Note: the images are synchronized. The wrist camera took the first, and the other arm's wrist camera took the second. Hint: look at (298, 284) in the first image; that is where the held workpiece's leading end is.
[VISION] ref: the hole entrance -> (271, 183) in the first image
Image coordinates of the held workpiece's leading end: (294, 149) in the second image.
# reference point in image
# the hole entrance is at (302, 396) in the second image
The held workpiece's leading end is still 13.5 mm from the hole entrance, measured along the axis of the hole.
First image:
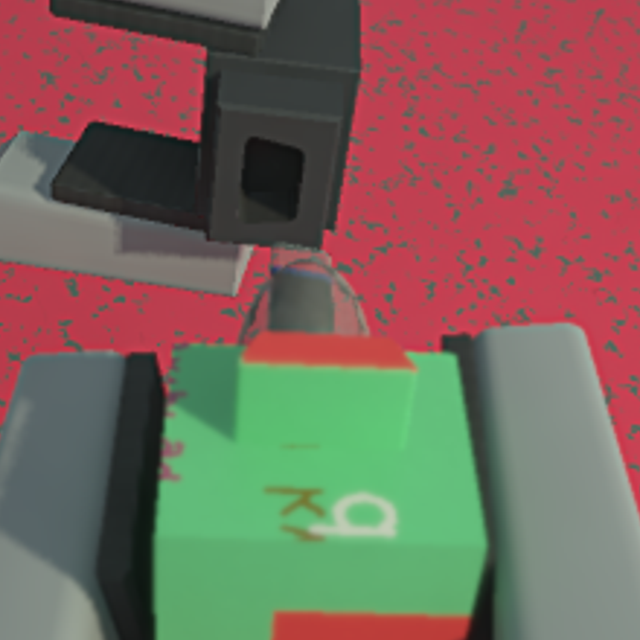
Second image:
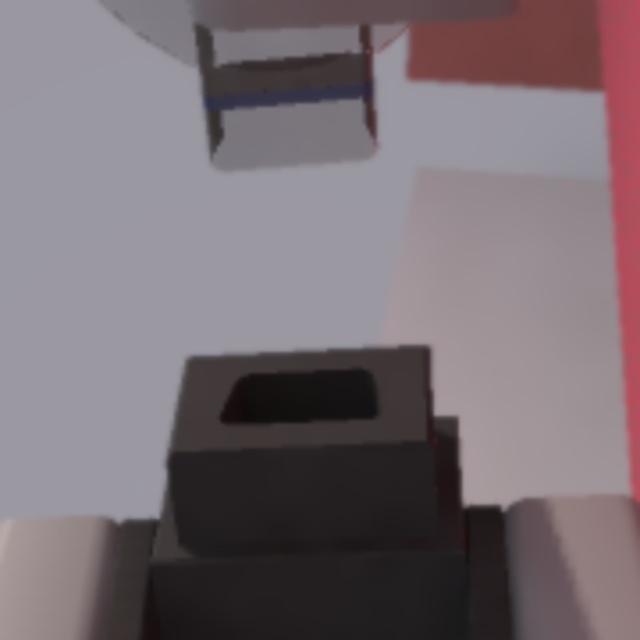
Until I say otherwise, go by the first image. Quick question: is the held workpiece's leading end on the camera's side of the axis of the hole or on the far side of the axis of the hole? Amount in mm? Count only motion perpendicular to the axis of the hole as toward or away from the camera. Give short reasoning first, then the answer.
The first image: tip at (298, 284), hole at (271, 183)
The second image: tip at (294, 149), hole at (302, 396)
Let g be the gap along the axis, d the offset away from the first image's camera, and s the offset to the right in the first image
s ≈ 2.8 mm
In the first image it looks 8.0 mm out along the axis: 0.55 g + 0.84 d - 0.02 s = 8.0
In the second image it looks 12.9 mm out along the axis: 0.85 g - 0.02 d + 0.53 s = 12.9
Solving: g = 13.4 mm, d = 0.8 mm
Final answer: 0.8 mm to the far side

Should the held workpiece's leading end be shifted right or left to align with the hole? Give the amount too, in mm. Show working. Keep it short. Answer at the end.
Tip at (298, 284), hole at (271, 183)
Gap along the axis ≈ 13.5 mm
Pushed straight in, it lands at (301, 192)
Its miss has a component of 31.0 px right
Scale that way ≈ 11.22 px/mm
Offset = 31.0 / 11.22 = 2.8 mm
Final answer: 2.8 mm left

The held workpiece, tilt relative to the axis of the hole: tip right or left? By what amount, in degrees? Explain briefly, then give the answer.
Tip at (298, 284)
30 mm back along its center line: (305, 572)
If it were straight, that would be at (287, 571)
The difference has a component of 18.9 px right
At about 15.62 px/mm, that's 18.9 / 15.62 = 1.2 mm
Its rear end leans asin(1.2 / 30) = 2° that way, so its tip points left
Final answer: 2° left

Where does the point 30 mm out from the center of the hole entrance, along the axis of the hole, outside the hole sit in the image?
(254, 415)

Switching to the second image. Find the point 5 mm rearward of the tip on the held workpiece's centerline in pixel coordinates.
(286, 55)

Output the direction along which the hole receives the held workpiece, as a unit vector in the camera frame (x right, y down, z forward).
[0.10, 0.79, 0.61]

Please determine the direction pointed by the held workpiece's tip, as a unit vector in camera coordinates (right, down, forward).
[0.09, 0.81, 0.58]

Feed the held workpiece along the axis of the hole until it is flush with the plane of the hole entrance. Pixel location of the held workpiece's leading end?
(314, 369)
